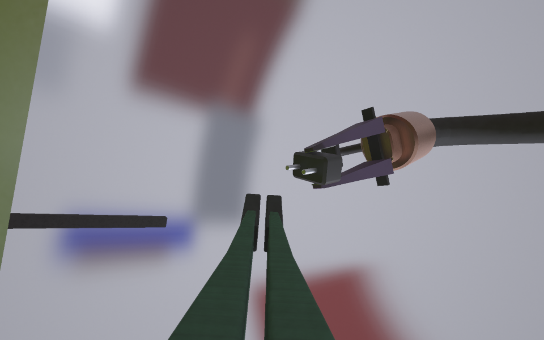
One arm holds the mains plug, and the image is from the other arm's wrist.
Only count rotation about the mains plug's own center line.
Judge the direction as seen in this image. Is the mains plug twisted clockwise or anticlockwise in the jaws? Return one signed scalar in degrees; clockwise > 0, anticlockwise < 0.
17
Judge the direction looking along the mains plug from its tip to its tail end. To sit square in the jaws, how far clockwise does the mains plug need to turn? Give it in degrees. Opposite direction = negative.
-17
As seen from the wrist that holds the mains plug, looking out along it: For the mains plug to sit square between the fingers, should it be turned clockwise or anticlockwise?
Clockwise
